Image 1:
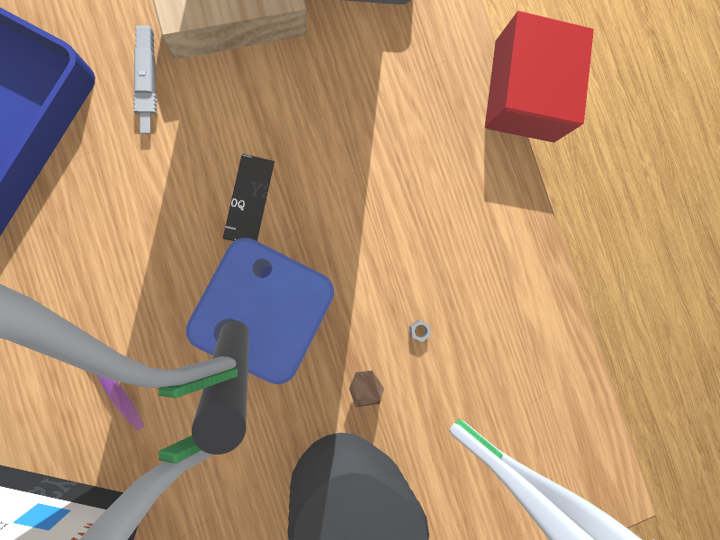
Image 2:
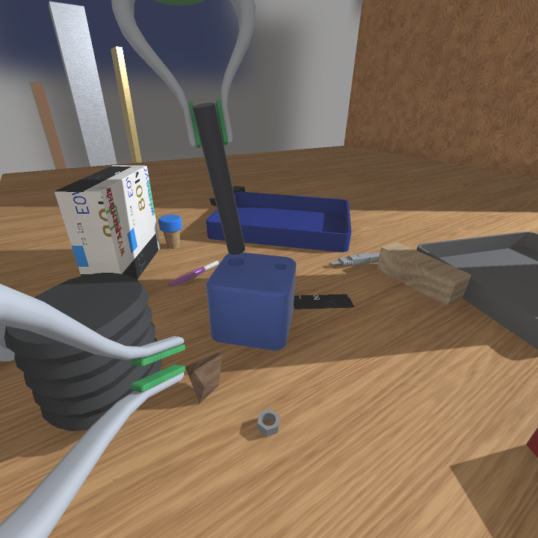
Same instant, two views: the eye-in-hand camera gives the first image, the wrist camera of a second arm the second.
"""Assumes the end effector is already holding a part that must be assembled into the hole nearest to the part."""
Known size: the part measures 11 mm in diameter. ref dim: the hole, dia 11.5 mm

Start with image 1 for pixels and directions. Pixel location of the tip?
x=234, y=334
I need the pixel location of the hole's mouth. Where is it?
x=228, y=332
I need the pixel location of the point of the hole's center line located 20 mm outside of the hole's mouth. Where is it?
x=219, y=336
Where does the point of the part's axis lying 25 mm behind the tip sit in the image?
x=231, y=352
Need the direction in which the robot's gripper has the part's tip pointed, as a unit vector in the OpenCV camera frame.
[-0.23, -0.11, 0.97]
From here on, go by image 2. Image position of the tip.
x=236, y=249
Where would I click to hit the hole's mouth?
x=236, y=261
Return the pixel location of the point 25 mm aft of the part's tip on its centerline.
x=228, y=214
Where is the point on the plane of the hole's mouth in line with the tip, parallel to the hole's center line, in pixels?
x=237, y=264
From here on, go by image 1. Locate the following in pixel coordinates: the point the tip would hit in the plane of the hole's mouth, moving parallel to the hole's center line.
x=238, y=332
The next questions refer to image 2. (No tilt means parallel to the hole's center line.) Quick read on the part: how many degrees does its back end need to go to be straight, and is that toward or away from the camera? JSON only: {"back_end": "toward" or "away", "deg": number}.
{"back_end": "away", "deg": 8}
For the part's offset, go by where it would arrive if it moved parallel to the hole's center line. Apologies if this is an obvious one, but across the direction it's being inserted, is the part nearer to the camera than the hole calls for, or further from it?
nearer
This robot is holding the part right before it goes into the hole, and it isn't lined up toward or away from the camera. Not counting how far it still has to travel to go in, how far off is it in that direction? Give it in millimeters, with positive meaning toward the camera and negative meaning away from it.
+3.9 mm
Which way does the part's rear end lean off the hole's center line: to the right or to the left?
left
